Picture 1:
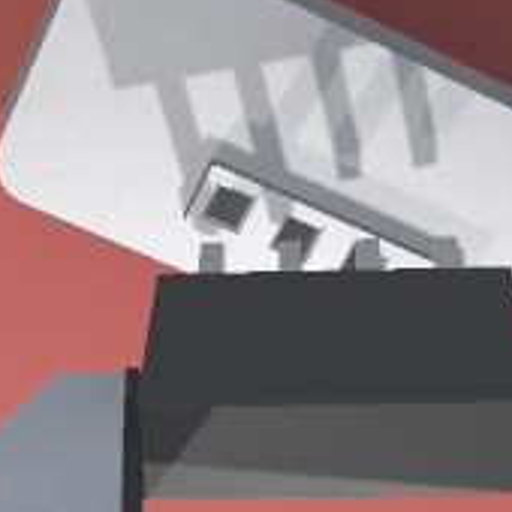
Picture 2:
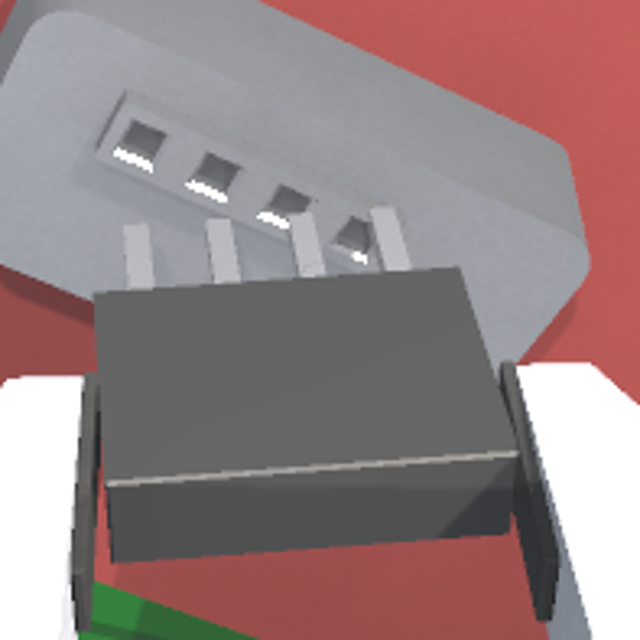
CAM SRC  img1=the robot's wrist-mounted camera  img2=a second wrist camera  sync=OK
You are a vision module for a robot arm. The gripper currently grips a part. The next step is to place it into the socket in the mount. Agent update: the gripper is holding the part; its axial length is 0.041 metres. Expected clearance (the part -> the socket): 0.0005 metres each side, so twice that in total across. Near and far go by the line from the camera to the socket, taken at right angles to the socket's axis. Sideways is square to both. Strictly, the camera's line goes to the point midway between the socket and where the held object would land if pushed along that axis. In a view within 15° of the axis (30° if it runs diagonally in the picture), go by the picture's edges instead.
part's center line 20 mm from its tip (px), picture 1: x=334, y=334
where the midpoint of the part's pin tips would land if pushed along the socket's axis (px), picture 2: x=258, y=206
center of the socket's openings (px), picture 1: x=329, y=252
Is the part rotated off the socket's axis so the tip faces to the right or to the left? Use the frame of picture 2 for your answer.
left
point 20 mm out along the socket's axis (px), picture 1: x=359, y=325
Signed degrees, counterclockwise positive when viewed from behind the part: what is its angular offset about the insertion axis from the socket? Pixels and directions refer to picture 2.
+28
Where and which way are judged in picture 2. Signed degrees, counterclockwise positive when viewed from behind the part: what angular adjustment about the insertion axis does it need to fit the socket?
-28
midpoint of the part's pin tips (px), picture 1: x=328, y=250
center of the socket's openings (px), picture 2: x=252, y=193
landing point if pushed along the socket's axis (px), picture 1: x=324, y=239
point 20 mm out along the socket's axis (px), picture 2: x=251, y=321
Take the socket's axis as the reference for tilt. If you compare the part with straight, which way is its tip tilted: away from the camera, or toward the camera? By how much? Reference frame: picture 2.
Away from the camera, 2 degrees
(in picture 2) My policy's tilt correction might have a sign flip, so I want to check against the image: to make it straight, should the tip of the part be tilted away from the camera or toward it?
The tip should be tilted toward the camera.
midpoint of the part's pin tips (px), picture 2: x=258, y=226
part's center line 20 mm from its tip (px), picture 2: x=282, y=350
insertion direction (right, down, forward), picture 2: [0.04, -0.70, 0.72]
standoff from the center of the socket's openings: 3.4 mm
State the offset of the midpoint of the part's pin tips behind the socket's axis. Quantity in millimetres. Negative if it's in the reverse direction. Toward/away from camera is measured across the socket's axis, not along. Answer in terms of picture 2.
+1.6
